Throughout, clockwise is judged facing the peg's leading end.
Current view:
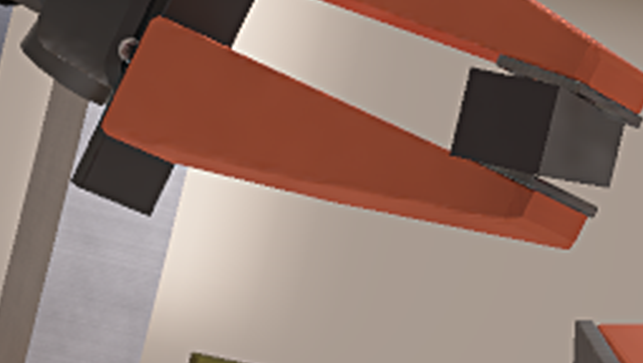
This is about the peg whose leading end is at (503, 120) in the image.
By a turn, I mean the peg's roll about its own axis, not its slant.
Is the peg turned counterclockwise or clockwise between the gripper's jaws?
Counterclockwise
